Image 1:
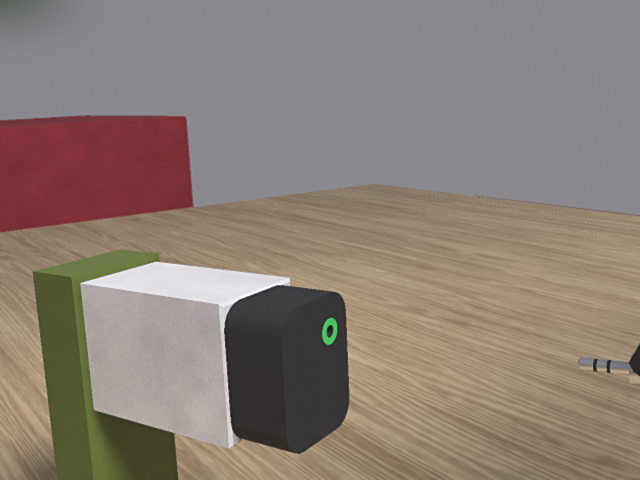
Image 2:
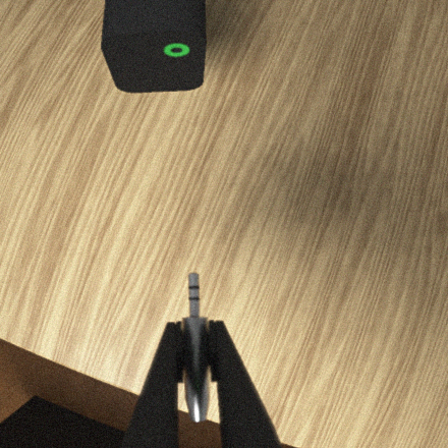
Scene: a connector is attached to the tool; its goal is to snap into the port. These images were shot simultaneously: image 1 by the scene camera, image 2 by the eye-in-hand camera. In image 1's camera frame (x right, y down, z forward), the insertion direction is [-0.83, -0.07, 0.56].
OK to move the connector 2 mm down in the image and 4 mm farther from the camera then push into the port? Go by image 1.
Not yet. That move goes the wrong way. Swing the connector's back end 3.1° down in the image, pivoting on its tip. Shift the connector 2 mm down in the image and 4 mm closer to the camera. Then slide it straight in.
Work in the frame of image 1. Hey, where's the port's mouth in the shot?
(329,331)
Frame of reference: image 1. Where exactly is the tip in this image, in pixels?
(579,363)
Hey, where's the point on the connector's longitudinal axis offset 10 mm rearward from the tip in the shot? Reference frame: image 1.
(616,367)
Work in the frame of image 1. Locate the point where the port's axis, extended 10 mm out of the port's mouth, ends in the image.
(355,335)
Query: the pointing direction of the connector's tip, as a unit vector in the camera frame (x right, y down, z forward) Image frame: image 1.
[-0.82, -0.01, 0.57]
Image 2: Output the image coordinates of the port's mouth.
(176,50)
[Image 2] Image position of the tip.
(193,272)
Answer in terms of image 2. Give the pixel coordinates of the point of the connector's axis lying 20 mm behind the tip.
(195,336)
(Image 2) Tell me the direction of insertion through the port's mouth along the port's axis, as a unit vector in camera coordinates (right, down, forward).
[-0.03, -1.00, -0.07]
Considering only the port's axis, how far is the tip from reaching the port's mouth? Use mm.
79 mm
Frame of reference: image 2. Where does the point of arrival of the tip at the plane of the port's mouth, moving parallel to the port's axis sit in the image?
(189,48)
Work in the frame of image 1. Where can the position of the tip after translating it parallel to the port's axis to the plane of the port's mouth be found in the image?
(337,325)
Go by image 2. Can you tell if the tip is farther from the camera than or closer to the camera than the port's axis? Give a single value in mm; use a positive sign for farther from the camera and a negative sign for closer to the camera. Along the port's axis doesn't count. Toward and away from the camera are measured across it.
-1
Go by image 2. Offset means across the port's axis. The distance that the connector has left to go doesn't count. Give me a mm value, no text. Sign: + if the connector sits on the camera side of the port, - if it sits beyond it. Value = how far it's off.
1
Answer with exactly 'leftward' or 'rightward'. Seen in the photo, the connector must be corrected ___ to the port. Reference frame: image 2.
leftward
